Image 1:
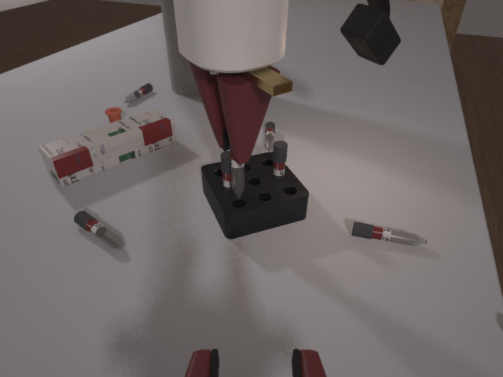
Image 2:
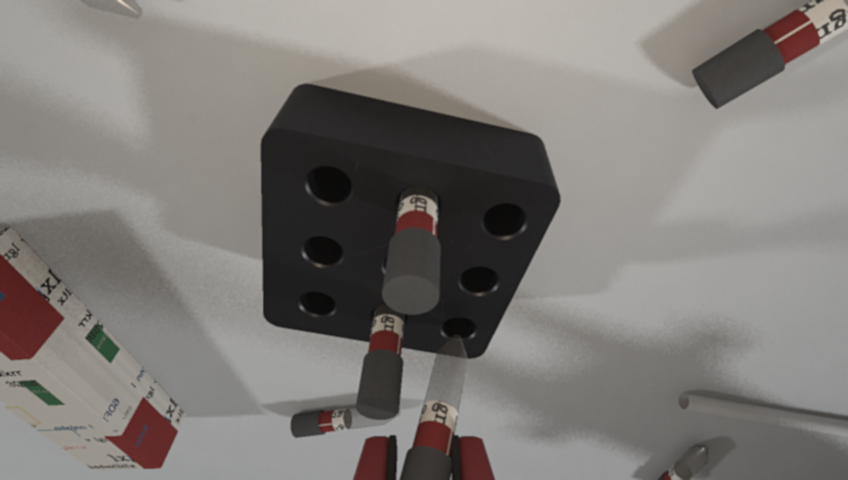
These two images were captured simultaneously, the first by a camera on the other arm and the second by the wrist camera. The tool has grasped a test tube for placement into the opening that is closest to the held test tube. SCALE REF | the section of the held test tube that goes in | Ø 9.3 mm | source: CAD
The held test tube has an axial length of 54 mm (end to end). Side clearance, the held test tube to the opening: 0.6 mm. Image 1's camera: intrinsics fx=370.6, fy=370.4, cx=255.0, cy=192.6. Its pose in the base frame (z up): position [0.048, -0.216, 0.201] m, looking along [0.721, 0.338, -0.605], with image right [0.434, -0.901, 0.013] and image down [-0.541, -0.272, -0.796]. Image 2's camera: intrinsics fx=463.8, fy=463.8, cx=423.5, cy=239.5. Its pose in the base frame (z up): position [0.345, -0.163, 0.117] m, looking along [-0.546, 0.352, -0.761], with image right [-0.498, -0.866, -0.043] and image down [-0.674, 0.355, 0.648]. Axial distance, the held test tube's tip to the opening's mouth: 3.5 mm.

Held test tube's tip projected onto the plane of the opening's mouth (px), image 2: (456, 328)
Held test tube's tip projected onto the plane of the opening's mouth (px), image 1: (238, 201)
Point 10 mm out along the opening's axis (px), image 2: (459, 356)
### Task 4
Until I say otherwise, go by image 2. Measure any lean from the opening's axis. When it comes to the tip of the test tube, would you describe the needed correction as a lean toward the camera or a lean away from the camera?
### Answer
Toward
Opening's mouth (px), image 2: (458, 329)
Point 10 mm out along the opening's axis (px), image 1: (238, 192)
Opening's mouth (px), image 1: (238, 202)
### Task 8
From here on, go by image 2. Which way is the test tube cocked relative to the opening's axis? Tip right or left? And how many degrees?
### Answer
10° right
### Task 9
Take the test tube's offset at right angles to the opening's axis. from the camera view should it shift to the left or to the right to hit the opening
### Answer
to the right
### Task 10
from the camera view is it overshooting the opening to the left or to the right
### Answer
to the left
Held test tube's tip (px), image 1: (238, 198)
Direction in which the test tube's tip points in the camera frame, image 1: [0.01, 0.90, 0.44]
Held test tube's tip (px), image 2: (456, 337)
